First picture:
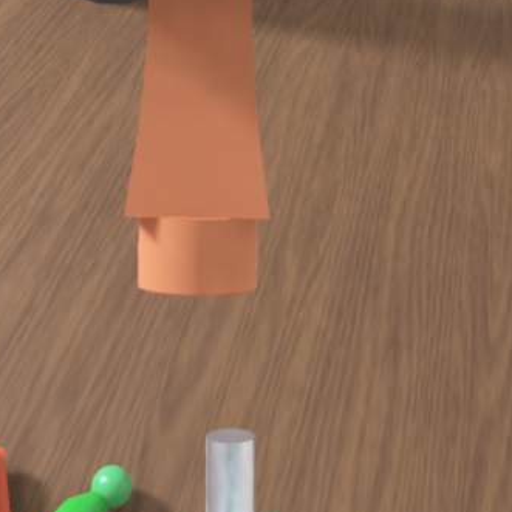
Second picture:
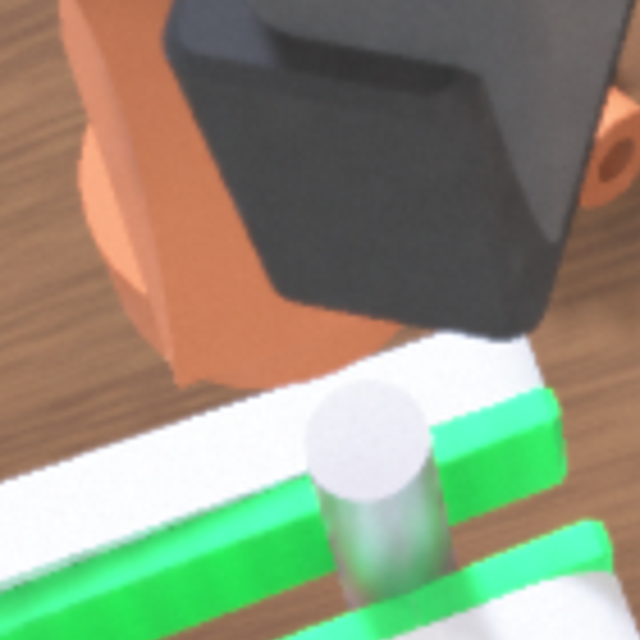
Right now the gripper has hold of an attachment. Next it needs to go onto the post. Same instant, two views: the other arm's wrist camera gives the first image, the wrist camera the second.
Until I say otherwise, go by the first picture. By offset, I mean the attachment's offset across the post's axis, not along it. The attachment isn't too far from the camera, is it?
No, it isn't.
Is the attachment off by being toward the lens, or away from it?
Toward the lens, 1.1 mm.
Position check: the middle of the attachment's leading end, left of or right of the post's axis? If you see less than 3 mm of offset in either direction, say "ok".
left
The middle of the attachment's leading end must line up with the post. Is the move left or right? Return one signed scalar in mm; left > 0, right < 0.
-3.7
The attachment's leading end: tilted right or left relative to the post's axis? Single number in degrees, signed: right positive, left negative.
-1
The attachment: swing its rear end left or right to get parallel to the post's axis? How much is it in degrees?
left, 1 degree
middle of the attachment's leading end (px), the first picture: (197, 288)
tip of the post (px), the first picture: (230, 435)
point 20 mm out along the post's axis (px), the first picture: (230, 258)
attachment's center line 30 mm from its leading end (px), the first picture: (201, 19)
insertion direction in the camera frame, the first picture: [0.00, 1.00, -0.01]
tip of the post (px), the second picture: (366, 439)
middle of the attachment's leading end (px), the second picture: (277, 234)
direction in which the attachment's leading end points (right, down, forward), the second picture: [-0.08, 0.49, 0.87]
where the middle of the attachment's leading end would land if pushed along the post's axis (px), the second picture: (315, 374)
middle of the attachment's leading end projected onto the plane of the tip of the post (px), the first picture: (197, 438)
